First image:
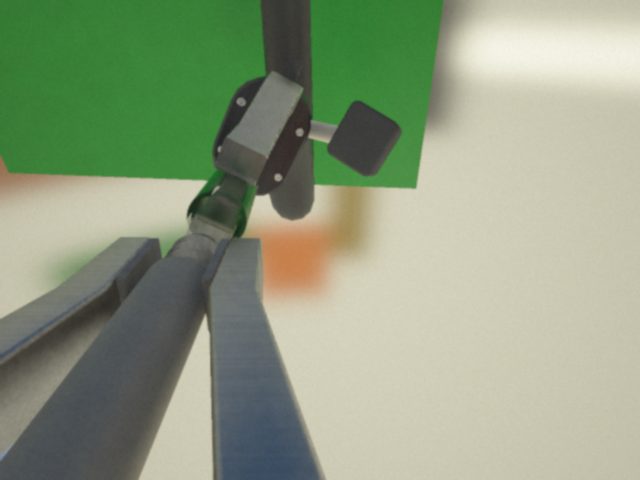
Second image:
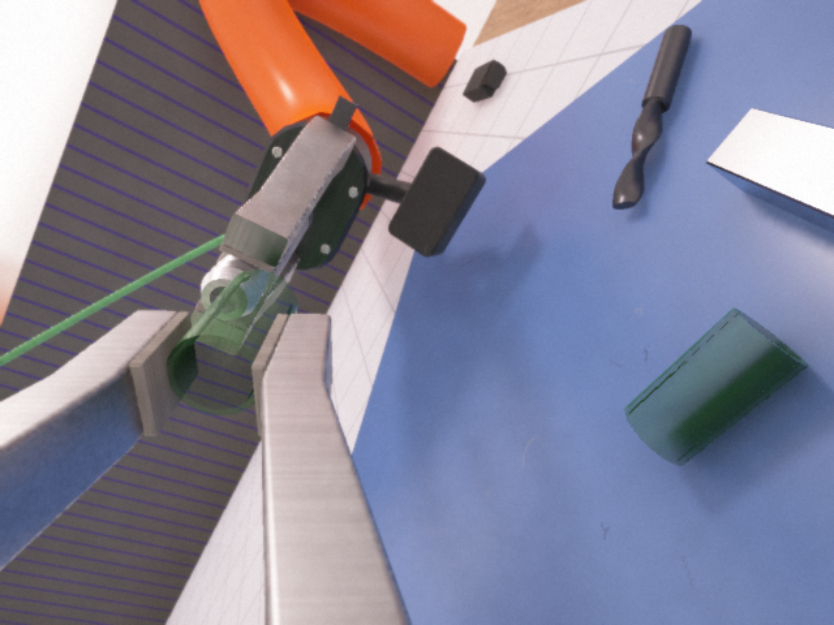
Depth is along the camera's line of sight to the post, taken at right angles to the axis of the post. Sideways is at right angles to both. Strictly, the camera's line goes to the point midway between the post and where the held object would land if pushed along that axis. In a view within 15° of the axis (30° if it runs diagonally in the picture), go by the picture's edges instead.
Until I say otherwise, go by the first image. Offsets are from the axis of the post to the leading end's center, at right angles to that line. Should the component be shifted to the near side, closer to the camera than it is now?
No
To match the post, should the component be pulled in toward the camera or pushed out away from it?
Pushed out
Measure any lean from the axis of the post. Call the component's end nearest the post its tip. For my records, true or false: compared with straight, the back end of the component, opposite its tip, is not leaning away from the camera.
False
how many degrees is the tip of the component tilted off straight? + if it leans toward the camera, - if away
+2°
